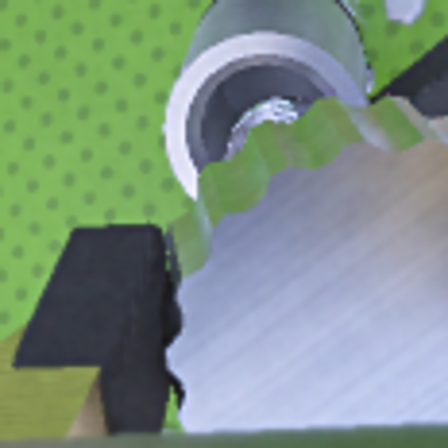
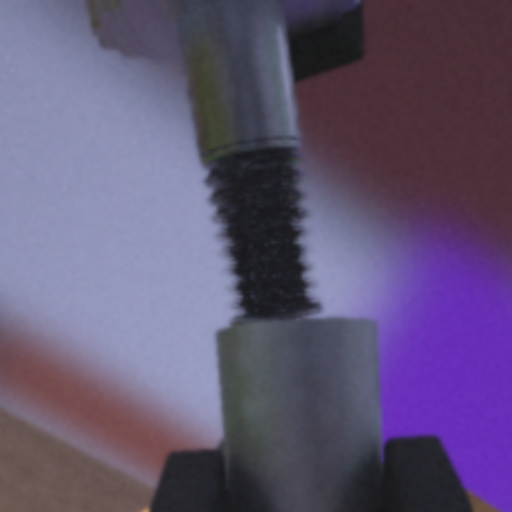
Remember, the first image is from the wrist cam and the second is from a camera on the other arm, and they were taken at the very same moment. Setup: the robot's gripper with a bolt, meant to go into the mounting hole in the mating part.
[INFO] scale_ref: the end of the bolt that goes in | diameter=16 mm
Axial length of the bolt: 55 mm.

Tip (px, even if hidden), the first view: x=285, y=154
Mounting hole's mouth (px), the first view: x=267, y=135
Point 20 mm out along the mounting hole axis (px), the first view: x=258, y=193
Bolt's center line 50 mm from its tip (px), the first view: x=371, y=324
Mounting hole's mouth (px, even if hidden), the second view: x=296, y=328
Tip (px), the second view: x=276, y=319
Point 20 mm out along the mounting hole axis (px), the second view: x=288, y=197
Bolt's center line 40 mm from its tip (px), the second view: x=230, y=29
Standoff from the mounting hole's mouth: 1.5 mm
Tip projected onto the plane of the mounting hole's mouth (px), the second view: x=277, y=329
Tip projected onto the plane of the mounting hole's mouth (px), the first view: x=286, y=150
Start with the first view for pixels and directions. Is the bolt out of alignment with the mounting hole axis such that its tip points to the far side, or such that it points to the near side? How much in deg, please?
Far side, 3°
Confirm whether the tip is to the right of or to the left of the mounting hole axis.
Right
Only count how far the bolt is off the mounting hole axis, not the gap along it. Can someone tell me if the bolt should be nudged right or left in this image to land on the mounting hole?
It should be nudged left.
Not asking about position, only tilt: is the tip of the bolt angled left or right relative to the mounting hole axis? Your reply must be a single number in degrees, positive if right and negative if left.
-11
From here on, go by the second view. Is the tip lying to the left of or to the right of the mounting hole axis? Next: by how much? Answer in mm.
Left, 3.0 mm
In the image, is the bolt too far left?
Yes
